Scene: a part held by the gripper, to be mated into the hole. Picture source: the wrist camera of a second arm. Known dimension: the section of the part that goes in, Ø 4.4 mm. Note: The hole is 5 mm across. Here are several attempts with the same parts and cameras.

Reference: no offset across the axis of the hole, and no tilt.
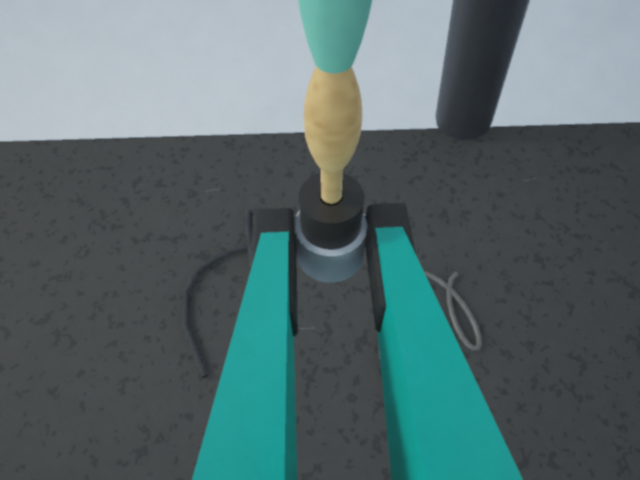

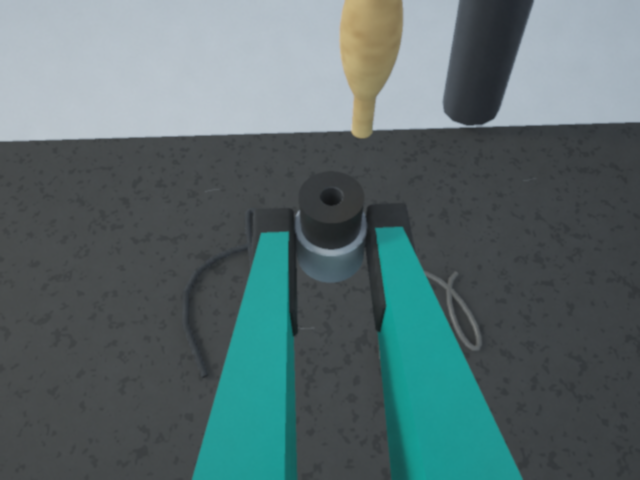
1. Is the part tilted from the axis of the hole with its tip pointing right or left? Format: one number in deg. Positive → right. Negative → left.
0

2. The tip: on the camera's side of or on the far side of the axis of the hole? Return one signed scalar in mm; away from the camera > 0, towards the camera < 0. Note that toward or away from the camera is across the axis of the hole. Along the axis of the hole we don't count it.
9

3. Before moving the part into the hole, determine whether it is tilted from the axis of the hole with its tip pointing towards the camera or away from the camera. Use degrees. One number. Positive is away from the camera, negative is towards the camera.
0

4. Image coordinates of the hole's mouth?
(331, 196)

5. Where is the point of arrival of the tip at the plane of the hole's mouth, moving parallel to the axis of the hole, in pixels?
(358, 167)

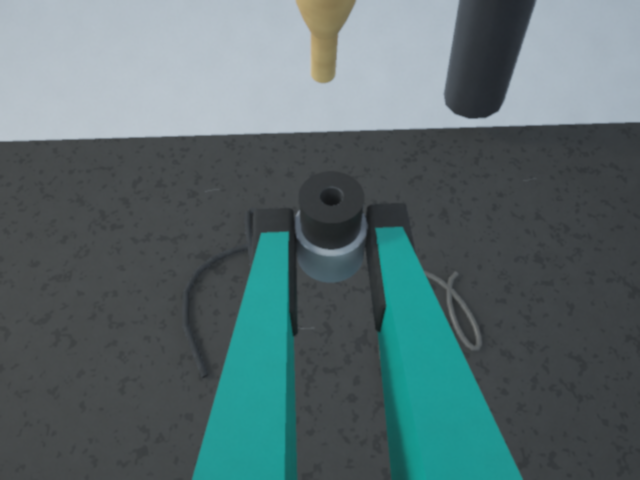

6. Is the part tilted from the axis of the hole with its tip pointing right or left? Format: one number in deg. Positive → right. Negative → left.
-2

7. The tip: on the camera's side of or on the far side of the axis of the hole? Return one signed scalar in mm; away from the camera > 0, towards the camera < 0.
5

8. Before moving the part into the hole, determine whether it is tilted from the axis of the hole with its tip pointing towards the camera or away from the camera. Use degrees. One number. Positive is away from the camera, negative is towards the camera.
9

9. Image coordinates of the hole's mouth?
(331, 196)

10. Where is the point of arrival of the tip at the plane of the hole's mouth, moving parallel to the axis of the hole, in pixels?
(323, 180)

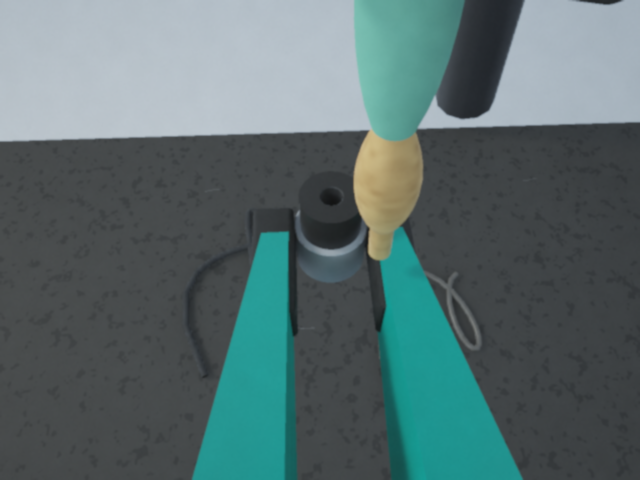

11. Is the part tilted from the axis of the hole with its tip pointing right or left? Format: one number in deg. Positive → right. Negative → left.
2

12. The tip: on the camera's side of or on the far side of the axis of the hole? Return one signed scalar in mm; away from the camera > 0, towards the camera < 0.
-14

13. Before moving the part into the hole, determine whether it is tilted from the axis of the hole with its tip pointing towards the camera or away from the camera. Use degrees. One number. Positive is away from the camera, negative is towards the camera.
1

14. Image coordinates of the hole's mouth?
(331, 196)

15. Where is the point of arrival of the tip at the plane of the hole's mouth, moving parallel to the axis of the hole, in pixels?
(378, 255)

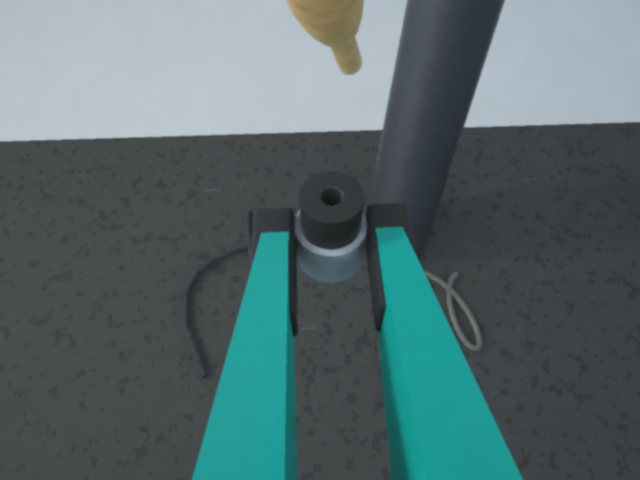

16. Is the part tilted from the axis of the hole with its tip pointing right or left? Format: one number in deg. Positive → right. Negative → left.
12

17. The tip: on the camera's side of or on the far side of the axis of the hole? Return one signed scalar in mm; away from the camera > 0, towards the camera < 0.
9

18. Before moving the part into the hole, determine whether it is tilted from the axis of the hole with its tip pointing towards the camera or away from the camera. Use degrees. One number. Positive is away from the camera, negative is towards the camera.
27

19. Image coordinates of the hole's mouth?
(331, 196)

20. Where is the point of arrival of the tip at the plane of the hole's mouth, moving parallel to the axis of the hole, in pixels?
(345, 166)

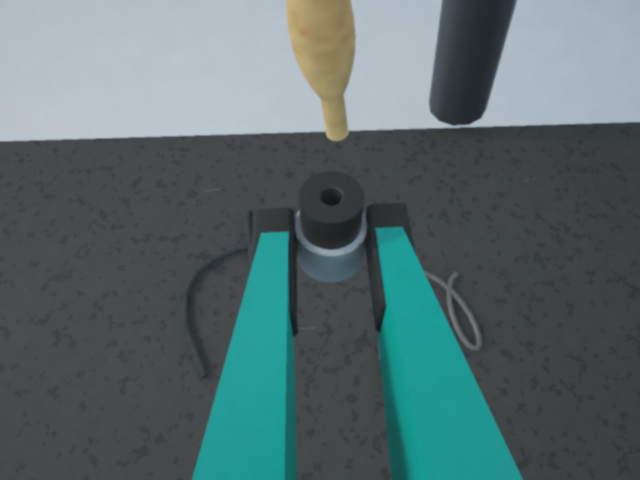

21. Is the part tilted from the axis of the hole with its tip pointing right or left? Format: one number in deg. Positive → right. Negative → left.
8

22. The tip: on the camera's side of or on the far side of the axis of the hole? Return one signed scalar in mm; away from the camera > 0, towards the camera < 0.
4

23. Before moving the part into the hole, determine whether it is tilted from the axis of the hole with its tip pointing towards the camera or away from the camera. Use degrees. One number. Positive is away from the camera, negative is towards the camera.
-1

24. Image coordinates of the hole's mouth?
(331, 196)

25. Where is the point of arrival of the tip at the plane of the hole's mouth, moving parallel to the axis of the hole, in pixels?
(336, 181)

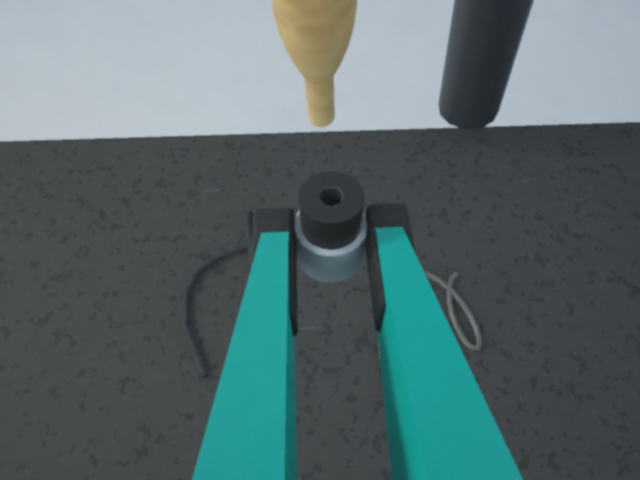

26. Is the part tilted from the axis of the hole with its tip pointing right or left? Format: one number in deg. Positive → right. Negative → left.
2

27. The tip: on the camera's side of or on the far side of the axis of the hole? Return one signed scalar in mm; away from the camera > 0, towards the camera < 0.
-5

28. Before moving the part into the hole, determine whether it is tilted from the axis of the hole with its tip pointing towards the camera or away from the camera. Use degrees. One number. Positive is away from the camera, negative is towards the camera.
7

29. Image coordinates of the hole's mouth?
(331, 196)

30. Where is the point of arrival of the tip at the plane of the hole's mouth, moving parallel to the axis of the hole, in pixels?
(322, 215)

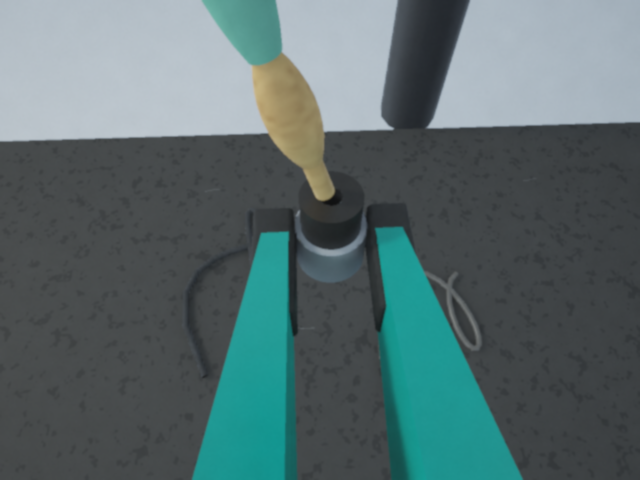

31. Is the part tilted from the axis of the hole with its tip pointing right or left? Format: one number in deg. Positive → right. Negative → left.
17

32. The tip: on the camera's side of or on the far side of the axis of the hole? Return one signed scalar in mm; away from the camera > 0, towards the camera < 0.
0

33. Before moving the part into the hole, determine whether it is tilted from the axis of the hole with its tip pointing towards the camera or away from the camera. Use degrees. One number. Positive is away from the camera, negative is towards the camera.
-5

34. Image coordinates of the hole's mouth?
(331, 196)

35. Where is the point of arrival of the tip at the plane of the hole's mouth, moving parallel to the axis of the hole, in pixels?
(325, 195)
